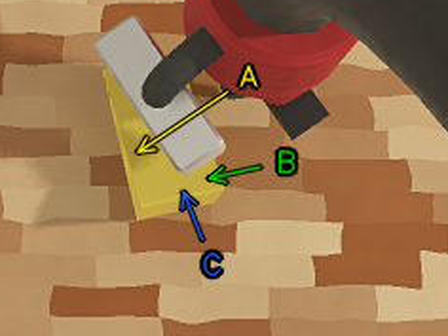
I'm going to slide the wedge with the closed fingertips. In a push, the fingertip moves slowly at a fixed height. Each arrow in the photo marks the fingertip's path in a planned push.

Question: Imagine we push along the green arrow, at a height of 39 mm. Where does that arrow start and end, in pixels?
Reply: From [260, 167] to [209, 178]

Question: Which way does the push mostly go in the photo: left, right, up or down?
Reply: left

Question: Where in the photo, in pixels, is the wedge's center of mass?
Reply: [165, 153]

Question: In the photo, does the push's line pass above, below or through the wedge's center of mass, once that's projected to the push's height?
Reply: Below it

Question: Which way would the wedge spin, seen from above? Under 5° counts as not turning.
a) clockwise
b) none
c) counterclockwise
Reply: a
